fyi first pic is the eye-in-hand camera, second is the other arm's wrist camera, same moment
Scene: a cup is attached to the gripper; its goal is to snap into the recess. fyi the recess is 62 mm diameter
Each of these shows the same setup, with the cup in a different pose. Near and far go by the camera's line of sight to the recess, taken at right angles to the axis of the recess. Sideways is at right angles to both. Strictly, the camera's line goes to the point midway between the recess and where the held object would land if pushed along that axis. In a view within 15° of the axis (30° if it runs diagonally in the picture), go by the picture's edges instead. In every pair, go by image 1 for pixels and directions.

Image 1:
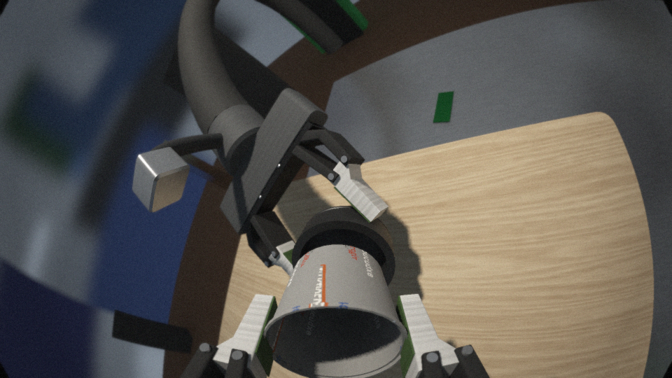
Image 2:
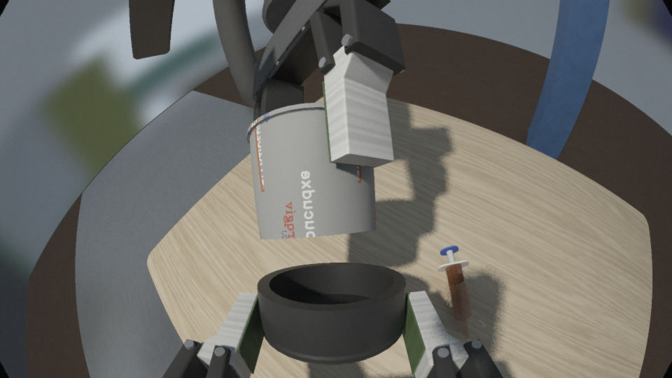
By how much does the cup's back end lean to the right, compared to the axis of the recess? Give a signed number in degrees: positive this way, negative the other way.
6.6
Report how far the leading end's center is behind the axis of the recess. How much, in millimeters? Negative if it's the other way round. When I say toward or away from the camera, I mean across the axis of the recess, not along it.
-6

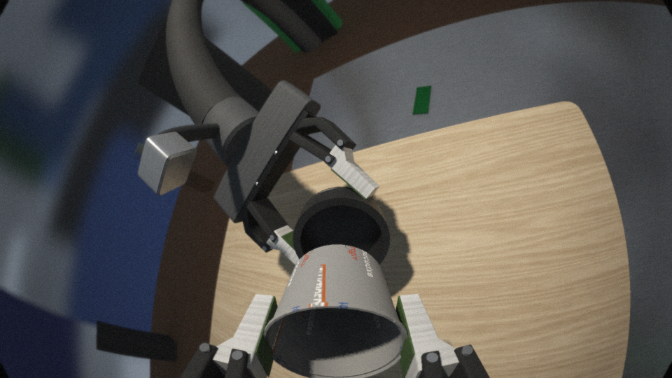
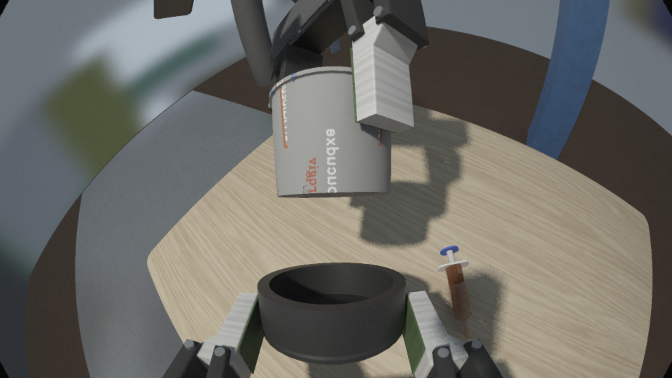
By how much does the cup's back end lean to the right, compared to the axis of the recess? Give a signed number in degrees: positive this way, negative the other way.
0.0
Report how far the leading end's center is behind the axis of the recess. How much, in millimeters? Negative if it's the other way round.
2
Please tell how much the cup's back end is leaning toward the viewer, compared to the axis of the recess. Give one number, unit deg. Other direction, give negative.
0.0

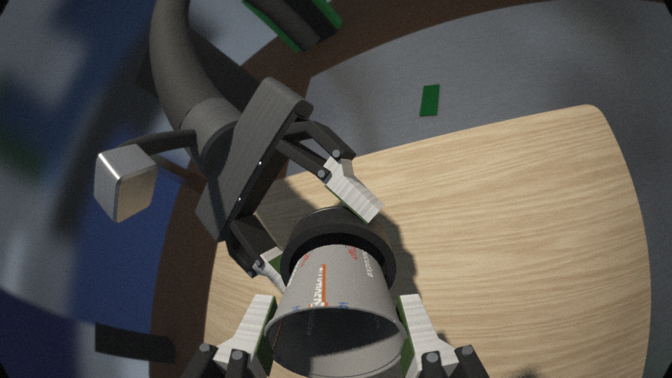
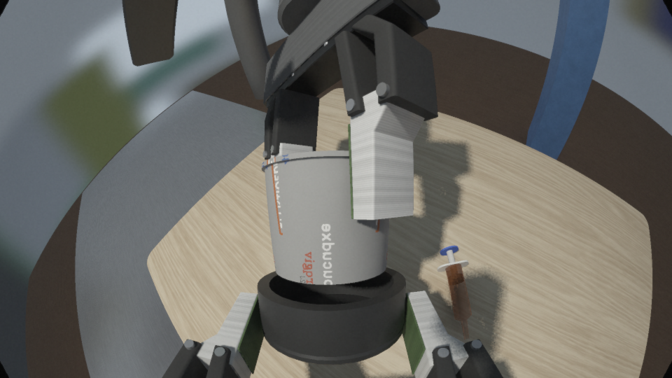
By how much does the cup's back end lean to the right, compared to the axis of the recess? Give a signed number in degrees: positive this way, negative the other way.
0.0
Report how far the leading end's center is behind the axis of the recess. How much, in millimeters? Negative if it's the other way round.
0
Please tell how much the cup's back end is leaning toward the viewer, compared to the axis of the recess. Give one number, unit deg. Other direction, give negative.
0.0

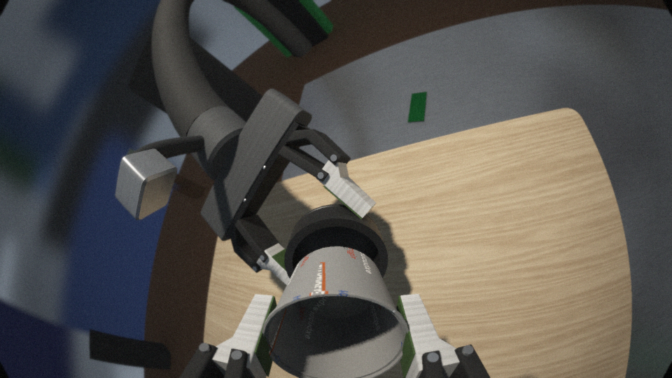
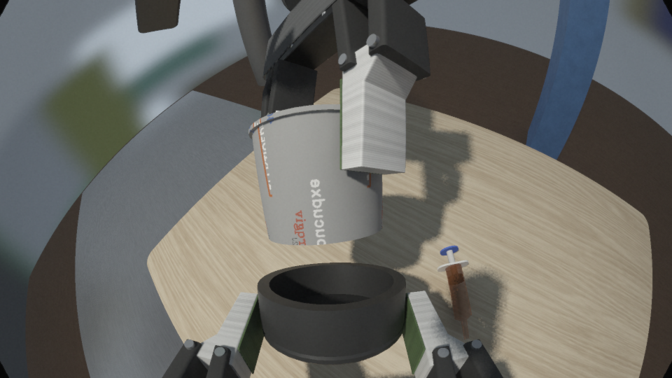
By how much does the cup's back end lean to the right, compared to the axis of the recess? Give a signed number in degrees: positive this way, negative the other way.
-1.2
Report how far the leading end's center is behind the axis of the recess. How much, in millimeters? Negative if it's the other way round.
-3
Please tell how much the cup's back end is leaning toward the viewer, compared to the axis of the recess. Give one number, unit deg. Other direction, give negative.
5.5

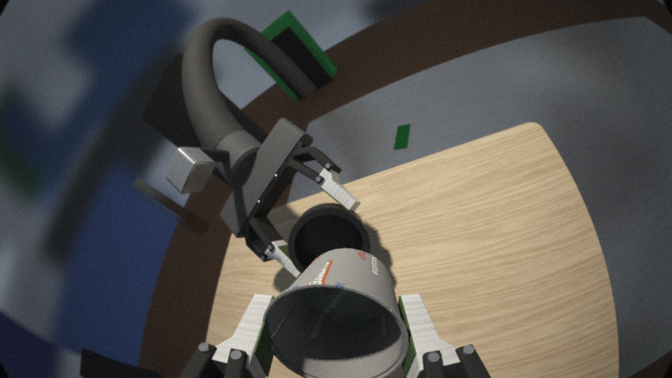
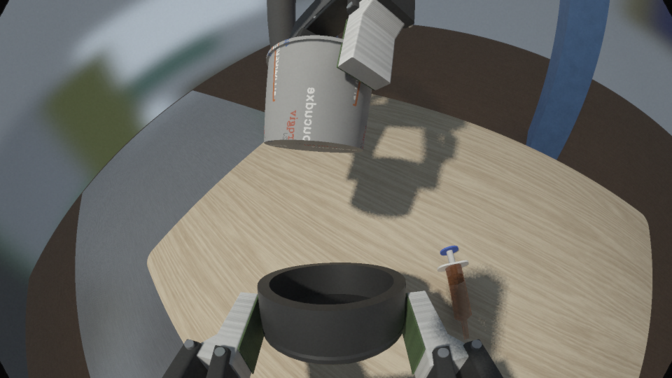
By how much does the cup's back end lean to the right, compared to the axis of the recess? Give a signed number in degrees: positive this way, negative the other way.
-10.0
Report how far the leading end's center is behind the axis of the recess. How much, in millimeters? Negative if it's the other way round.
0
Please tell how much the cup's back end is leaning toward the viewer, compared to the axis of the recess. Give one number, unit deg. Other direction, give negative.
-0.6

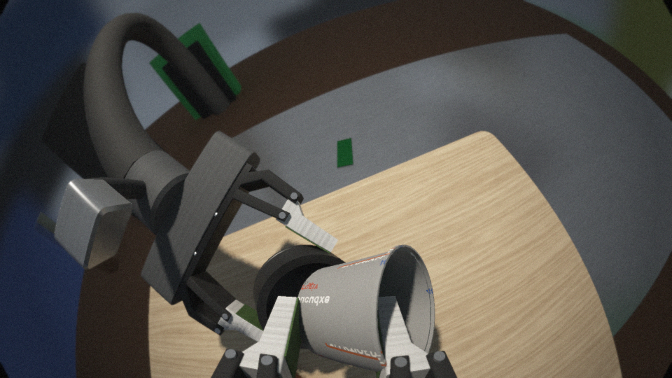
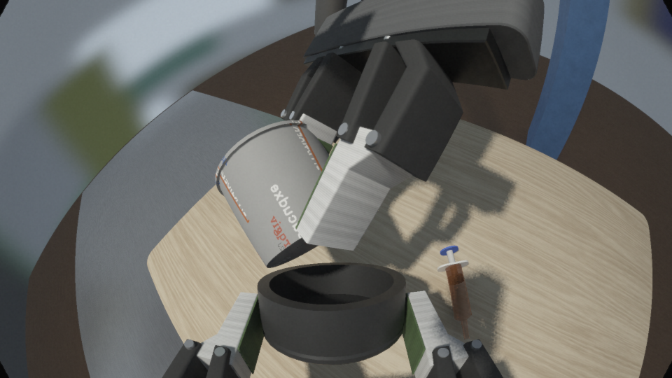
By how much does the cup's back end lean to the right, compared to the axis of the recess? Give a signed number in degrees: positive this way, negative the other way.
33.6
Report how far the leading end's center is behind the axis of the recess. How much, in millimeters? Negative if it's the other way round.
-2
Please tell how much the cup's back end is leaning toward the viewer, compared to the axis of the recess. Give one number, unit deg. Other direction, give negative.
3.9
